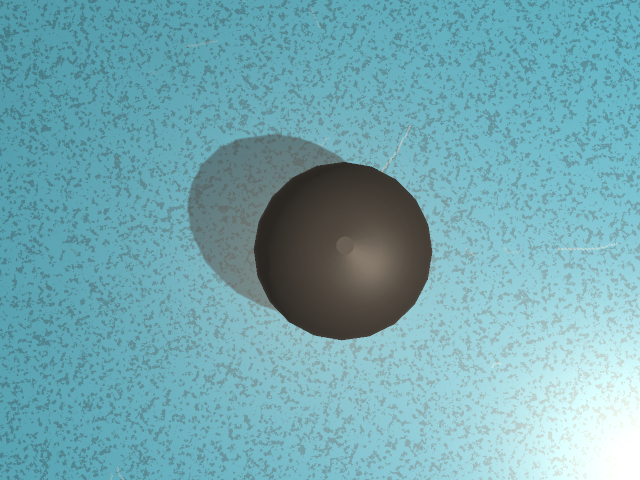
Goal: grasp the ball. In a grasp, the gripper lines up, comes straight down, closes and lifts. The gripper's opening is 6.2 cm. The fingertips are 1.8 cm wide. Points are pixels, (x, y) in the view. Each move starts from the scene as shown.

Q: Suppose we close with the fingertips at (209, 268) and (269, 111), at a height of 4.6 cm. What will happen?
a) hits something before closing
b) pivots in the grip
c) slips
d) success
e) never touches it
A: e

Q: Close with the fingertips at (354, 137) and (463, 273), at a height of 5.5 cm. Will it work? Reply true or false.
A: false
